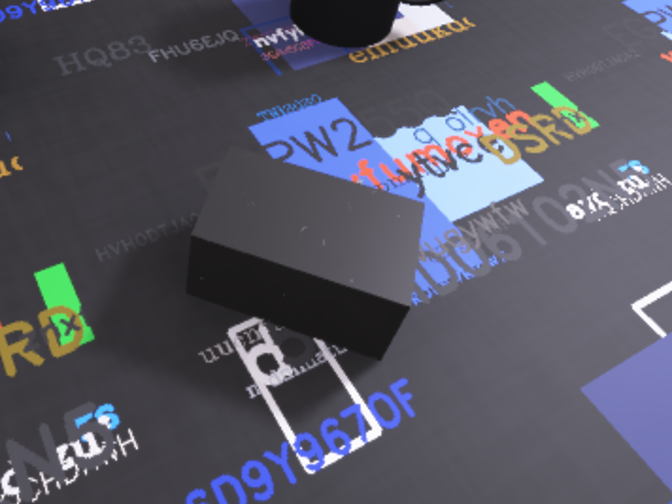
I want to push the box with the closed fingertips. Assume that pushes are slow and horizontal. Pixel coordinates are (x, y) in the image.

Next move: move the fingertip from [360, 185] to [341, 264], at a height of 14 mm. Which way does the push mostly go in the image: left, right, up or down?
down

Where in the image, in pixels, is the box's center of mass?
[302, 249]

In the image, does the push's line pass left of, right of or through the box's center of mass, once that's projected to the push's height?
Right of it

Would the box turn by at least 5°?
Yes.
